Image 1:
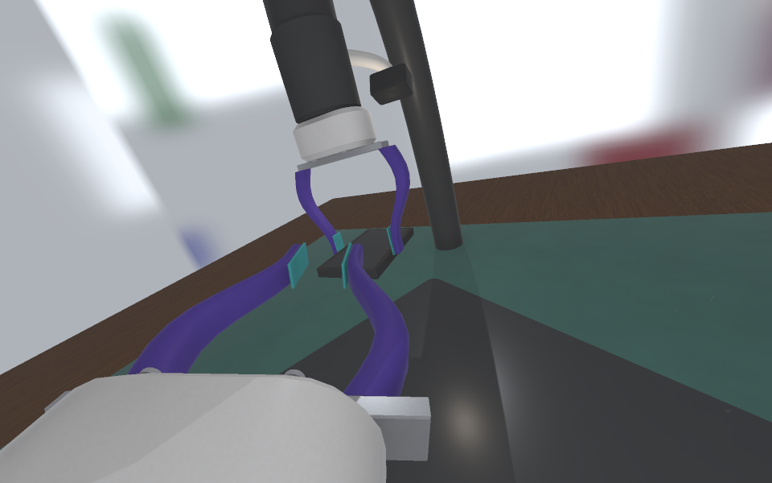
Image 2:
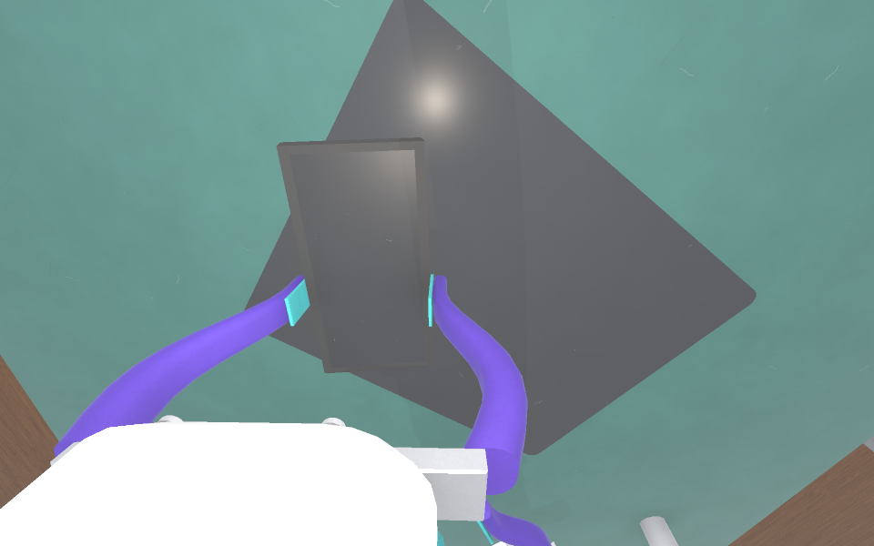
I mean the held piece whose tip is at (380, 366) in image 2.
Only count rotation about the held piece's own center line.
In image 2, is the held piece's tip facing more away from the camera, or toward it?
Away

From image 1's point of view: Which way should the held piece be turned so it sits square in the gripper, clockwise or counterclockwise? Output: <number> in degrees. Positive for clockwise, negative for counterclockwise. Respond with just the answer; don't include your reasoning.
-5
